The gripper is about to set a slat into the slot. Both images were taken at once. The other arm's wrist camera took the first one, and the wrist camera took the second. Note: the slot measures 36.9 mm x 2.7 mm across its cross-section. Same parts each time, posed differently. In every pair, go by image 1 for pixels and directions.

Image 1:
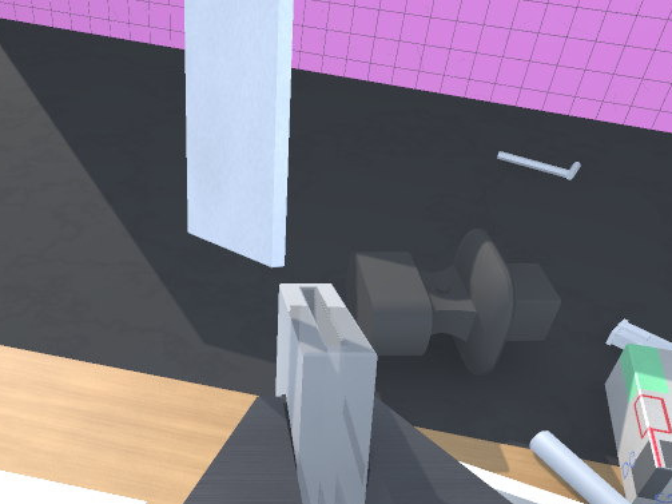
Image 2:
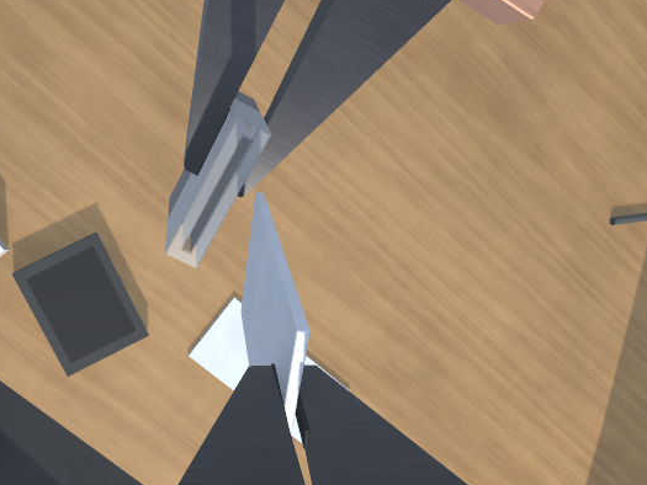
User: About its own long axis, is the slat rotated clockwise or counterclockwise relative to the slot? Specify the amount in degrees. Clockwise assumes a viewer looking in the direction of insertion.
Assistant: 23 degrees counterclockwise

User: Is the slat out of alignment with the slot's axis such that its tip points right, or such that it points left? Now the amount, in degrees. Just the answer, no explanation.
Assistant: 0 degrees

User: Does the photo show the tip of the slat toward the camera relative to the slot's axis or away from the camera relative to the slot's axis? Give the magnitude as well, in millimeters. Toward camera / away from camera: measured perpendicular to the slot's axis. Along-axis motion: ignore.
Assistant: 6.6 mm away
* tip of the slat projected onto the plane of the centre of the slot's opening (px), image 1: [230, 300]

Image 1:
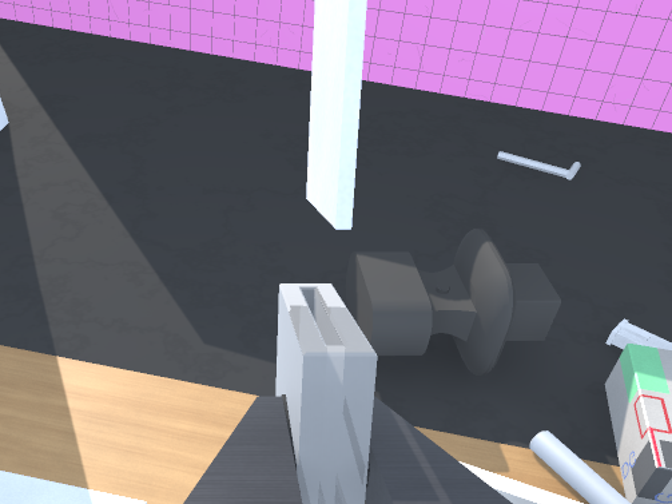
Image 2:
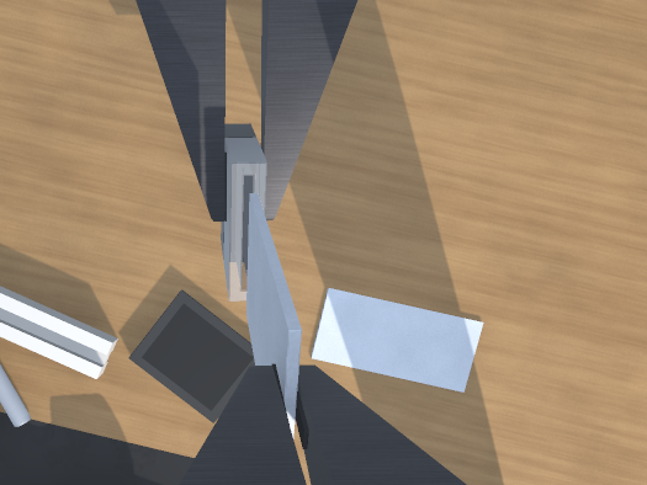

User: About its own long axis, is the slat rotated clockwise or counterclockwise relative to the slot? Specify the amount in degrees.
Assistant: 0 degrees

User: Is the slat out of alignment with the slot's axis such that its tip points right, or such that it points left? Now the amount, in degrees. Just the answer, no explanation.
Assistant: 0 degrees

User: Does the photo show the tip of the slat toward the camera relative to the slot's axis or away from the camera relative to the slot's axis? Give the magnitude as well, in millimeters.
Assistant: 0.0 mm
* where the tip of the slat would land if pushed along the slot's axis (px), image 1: [320, 312]
